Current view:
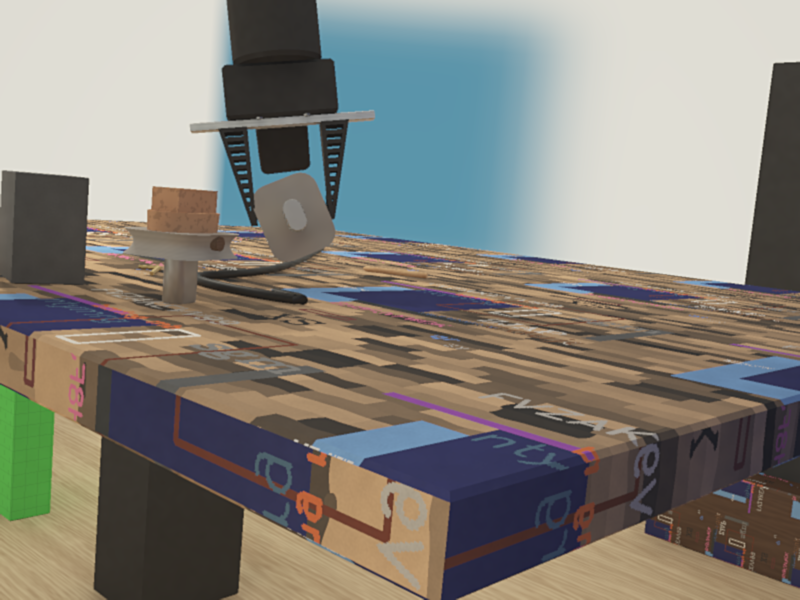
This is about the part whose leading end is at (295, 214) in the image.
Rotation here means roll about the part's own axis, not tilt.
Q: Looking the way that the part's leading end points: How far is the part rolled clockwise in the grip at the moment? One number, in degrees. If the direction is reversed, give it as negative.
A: 17
